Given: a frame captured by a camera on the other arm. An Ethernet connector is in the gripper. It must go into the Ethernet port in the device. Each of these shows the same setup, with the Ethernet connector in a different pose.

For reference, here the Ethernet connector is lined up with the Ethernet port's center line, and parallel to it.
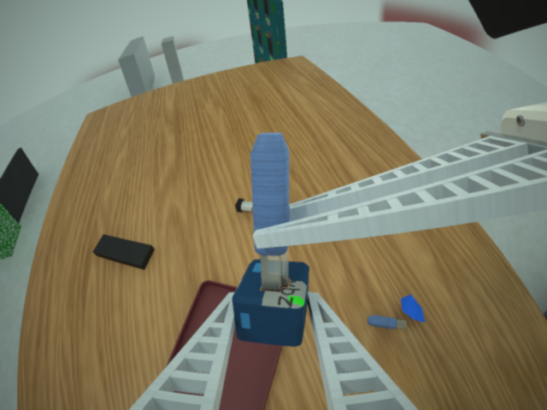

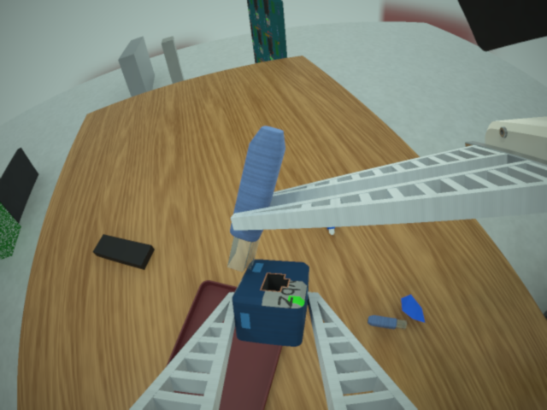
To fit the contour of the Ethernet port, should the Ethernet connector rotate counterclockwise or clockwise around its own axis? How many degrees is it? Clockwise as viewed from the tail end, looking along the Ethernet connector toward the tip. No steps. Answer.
0°
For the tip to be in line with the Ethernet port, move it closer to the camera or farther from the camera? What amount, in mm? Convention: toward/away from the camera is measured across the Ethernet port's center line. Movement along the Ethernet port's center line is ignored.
Closer, 10.3 mm
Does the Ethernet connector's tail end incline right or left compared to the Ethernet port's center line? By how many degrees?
Right, 15°
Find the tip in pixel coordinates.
(239, 262)
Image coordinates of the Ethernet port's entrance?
(273, 282)

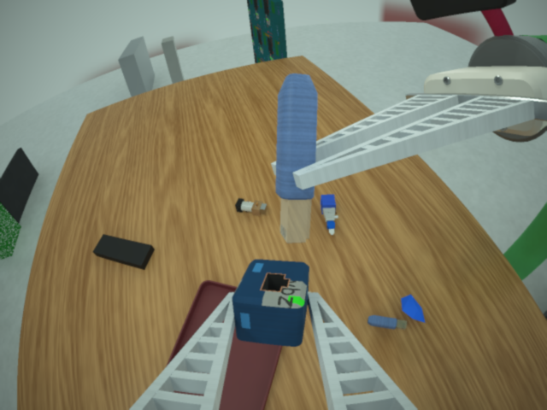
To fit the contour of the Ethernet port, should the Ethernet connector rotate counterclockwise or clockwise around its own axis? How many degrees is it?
Clockwise, 20°
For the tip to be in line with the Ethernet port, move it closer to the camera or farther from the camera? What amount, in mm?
Farther, 1.3 mm
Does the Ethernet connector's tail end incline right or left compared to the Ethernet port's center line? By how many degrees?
Right, 2°
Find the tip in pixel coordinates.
(292, 237)
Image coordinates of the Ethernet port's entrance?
(273, 282)

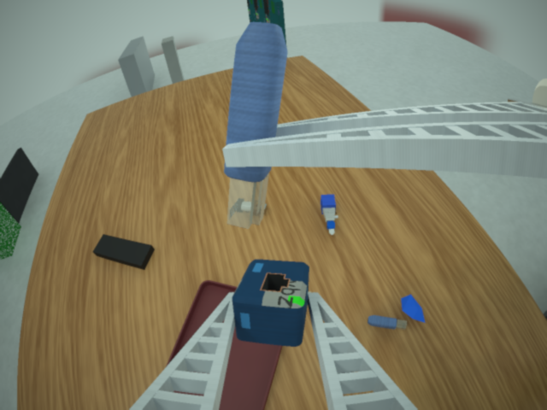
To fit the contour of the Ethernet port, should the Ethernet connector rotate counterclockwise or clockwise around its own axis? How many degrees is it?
Counterclockwise, 2°
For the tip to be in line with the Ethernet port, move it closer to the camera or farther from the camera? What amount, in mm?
Farther, 11.5 mm
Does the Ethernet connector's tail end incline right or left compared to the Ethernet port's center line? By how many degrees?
Right, 8°
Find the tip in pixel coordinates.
(243, 217)
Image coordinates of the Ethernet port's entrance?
(273, 282)

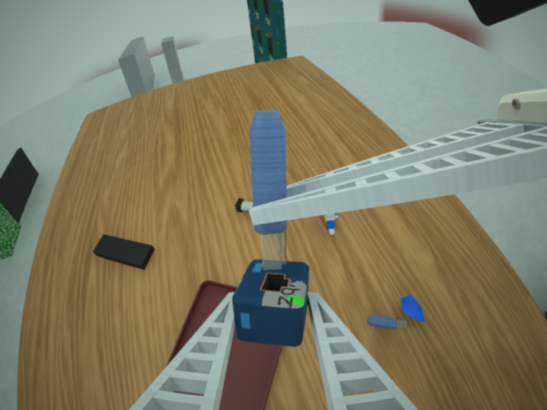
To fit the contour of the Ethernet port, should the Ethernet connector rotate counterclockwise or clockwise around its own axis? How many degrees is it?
Clockwise, 15°
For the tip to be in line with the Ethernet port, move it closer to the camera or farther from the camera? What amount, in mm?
Closer, 2.5 mm
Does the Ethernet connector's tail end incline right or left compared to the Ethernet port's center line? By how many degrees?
Left, 1°
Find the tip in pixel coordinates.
(271, 261)
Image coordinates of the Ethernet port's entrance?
(273, 282)

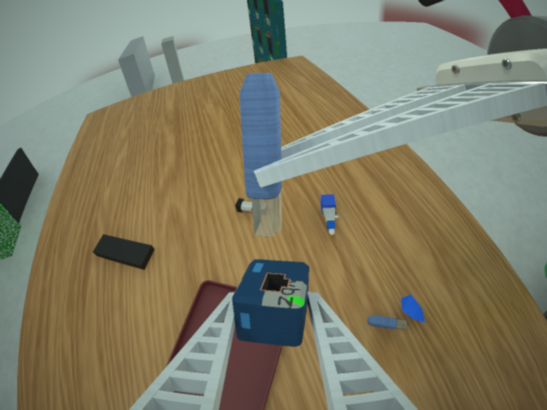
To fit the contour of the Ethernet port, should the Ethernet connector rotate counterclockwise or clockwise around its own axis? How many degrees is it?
0°
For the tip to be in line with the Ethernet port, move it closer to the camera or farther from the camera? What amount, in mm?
Closer, 5.0 mm
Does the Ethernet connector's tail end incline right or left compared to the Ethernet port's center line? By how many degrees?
Left, 1°
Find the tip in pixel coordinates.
(266, 229)
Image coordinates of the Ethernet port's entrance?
(273, 282)

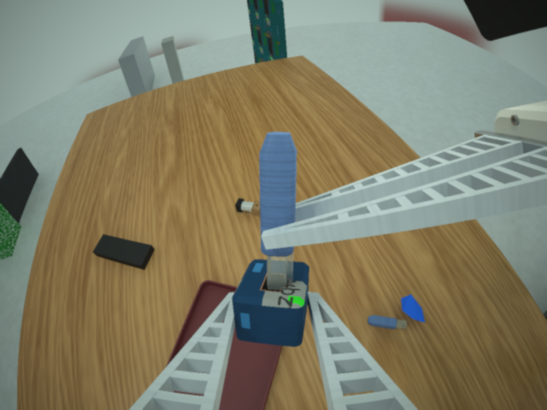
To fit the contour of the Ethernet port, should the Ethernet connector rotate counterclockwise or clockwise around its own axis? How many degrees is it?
Clockwise, 4°
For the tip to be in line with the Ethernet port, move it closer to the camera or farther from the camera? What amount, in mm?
Farther, 0.3 mm
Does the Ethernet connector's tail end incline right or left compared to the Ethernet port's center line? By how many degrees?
Right, 1°
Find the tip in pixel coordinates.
(277, 281)
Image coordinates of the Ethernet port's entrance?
(273, 282)

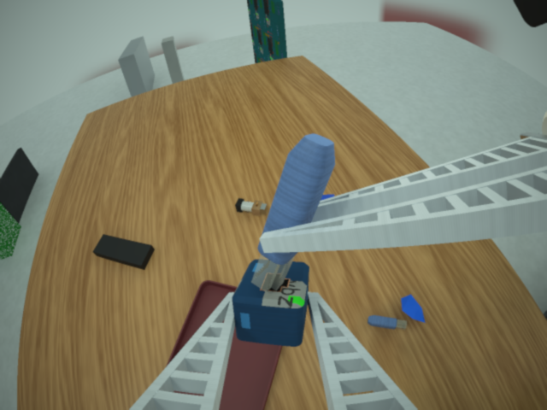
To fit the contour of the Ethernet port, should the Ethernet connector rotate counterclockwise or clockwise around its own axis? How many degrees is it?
Counterclockwise, 20°
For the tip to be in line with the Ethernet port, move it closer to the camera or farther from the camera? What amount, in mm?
Farther, 3.1 mm
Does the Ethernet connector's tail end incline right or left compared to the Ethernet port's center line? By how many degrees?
Right, 16°
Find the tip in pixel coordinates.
(266, 279)
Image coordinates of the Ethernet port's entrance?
(273, 282)
